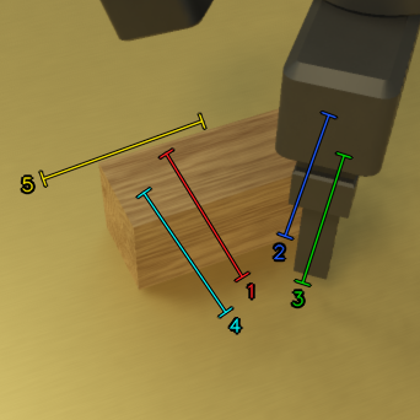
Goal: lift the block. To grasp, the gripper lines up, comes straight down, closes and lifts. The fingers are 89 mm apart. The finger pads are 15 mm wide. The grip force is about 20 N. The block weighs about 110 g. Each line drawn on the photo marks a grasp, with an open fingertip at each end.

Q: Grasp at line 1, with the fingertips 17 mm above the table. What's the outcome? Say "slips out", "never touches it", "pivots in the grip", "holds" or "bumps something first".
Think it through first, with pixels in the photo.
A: Open fingertips: (166, 153) and (242, 276)
Way in: clear.
The fingers overlap it by 27 mm from their tips.
Width at the pads: 43 mm
Once gripped, the pads press on it head-on.
Weight: about 110 g
Center of mass: (213, 196), 7 mm horizontally from the middle of where it's gripped
The pads can hold that.
Answer: holds
